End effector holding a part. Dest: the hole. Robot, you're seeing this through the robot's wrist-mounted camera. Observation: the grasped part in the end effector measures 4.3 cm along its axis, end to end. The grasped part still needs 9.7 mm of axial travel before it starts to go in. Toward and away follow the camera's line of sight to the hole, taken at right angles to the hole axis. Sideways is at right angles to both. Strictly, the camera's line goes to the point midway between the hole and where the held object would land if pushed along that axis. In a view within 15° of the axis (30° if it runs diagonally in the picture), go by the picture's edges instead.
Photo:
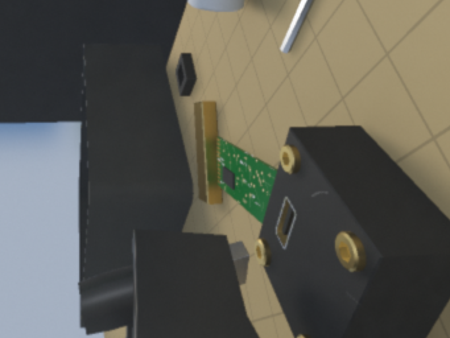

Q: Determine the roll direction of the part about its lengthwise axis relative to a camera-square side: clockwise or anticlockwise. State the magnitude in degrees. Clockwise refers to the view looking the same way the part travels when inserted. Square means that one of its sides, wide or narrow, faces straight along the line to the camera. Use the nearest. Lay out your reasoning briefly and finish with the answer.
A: Across its tip, its midline runs from x=240, y=254 to x=248, y=270
Square to the camera, that would run from x=240, y=252 to x=247, y=271
So it's rolled about 29° anticlockwise
=> Anticlockwise, 29°
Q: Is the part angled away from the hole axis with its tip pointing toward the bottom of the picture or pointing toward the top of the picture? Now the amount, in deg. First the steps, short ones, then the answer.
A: Tip at x=244, y=262
30 mm back along its center line: x=133, y=293
If it were straight, that would be at x=130, y=269
The difference has a component of 24.5 px toward the bottom of the picture
At about 4.63 px/mm, that's 24.5 / 4.63 = 5.3 mm
Its rear end leans asin(5.3 / 30) = 10° that way, so its tip points toward the top of the picture
=> Up, 10°
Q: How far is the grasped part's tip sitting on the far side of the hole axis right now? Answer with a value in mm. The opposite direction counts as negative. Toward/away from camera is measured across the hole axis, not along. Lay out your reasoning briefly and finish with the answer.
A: Tip at x=244, y=262, hole at x=285, y=223
Gap along the axis ≈ 9.7 mm
Pushed straight in, it lands at x=279, y=259
Its miss has a component of 13.6 px further from the camera
Scale that way ≈ 1.68 px/mm
Offset = 13.6 / 1.68 = 8.1 mm
=> 8.1
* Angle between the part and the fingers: 75°
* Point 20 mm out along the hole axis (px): x=210, y=227
